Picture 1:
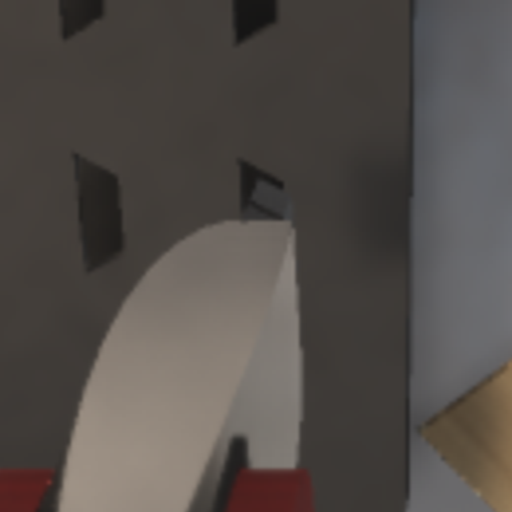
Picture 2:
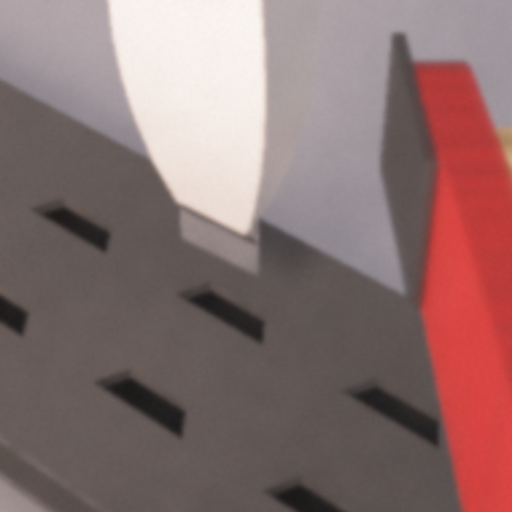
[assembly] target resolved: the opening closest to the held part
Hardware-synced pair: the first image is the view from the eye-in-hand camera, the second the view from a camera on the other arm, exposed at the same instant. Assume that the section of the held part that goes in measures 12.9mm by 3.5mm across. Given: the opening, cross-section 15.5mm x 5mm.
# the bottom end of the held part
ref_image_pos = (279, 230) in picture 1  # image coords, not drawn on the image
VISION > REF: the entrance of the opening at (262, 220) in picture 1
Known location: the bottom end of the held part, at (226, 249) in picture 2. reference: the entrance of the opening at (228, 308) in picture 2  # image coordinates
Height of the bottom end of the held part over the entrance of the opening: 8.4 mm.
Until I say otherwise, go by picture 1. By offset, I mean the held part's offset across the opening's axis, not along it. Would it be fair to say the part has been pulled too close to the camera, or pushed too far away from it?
pulled
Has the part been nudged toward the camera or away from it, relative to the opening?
Toward it
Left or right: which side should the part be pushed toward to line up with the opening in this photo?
left
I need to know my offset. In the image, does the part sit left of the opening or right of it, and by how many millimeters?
Right of it, 2.2 mm
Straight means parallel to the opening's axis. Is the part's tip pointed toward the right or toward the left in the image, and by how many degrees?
Toward the right, 2.1°
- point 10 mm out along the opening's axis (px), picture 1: (251, 256)
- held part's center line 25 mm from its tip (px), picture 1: (241, 329)
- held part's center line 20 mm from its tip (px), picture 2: (221, 154)
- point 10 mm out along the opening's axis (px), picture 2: (227, 263)
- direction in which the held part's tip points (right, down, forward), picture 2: [0.07, 0.73, 0.67]
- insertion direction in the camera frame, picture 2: [0.04, 0.75, 0.66]
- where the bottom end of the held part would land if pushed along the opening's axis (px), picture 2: (226, 286)
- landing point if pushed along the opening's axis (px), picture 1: (288, 201)
